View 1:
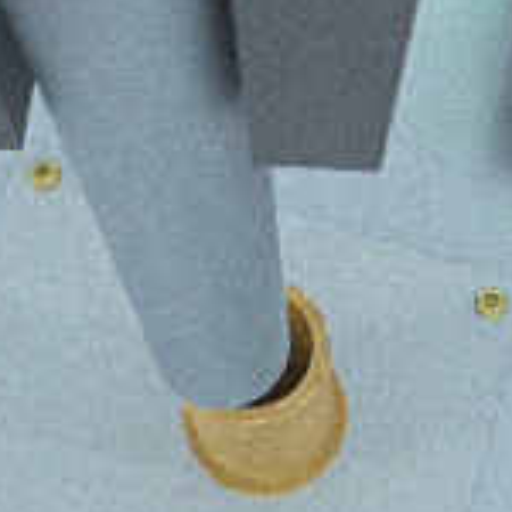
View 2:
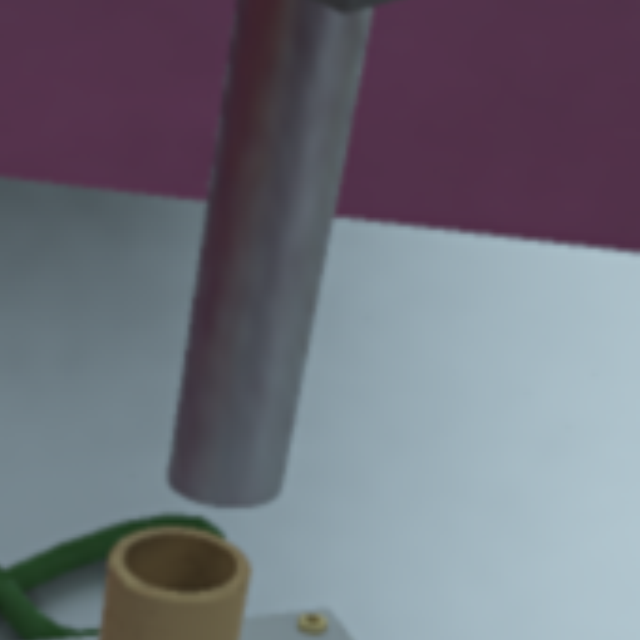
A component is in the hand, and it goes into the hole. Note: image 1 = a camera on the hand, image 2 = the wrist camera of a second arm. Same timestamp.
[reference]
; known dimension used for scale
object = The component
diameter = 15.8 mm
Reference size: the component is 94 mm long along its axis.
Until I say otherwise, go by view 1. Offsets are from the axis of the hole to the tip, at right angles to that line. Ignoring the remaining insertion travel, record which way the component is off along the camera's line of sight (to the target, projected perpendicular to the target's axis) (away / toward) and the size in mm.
Toward, 3.2 mm
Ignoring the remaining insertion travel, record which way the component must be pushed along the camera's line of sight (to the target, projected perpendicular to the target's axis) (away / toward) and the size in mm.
Away, 3.2 mm
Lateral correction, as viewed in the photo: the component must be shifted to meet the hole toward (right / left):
Right
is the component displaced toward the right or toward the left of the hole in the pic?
toward the left
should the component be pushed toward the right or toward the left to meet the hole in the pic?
toward the right
